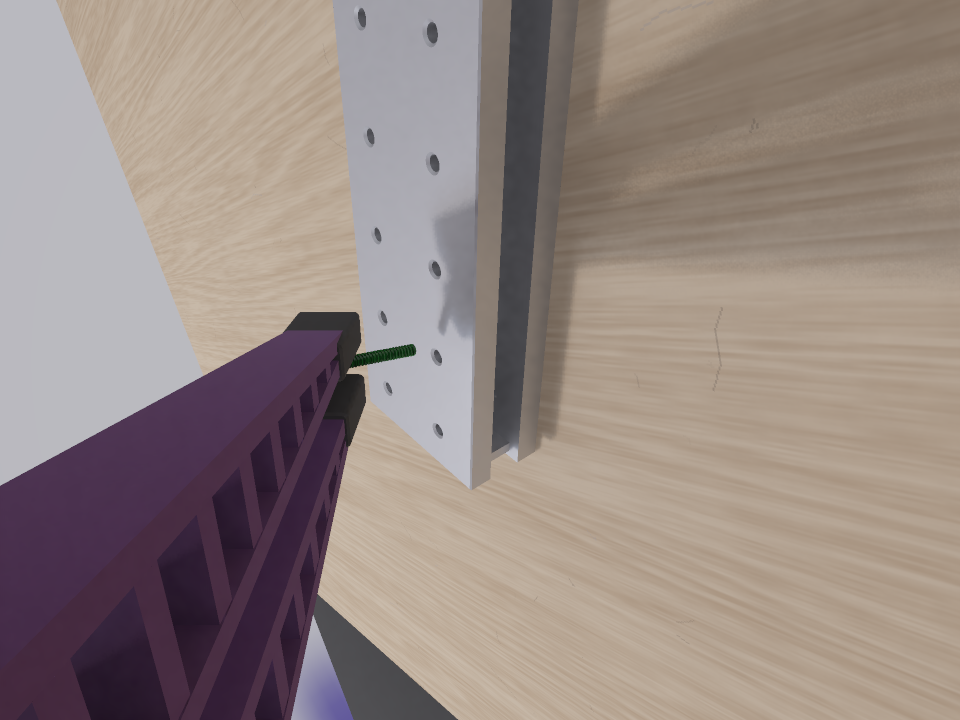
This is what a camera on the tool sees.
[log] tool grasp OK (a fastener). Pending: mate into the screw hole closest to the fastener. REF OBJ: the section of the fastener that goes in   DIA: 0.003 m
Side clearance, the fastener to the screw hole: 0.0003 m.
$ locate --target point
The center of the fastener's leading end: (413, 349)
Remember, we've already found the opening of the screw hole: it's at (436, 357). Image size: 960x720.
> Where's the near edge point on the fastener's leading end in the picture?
(416, 348)

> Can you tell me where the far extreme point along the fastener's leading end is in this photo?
(410, 350)

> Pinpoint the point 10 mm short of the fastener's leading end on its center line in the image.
(376, 356)

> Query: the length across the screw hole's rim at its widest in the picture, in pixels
14

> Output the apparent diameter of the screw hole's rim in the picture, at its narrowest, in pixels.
7

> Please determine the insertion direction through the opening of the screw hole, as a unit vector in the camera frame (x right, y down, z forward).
[0.76, -0.36, 0.54]

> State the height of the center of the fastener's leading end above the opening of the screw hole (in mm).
7

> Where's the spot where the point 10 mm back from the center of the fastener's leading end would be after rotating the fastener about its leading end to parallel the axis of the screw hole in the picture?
(377, 364)

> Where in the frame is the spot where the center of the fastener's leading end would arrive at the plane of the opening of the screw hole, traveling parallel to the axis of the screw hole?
(436, 339)

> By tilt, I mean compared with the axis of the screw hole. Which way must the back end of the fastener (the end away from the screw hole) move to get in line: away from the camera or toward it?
Away from the camera

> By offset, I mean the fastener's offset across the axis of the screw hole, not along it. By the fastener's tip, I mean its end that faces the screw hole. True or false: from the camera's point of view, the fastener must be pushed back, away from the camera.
True
